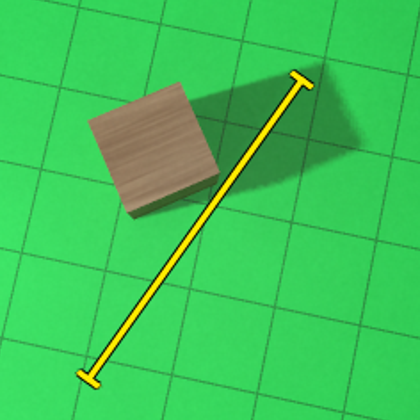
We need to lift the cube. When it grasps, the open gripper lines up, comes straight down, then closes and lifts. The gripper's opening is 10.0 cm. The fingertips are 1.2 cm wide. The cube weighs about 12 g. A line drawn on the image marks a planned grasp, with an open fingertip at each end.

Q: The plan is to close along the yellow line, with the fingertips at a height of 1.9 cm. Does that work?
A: No.
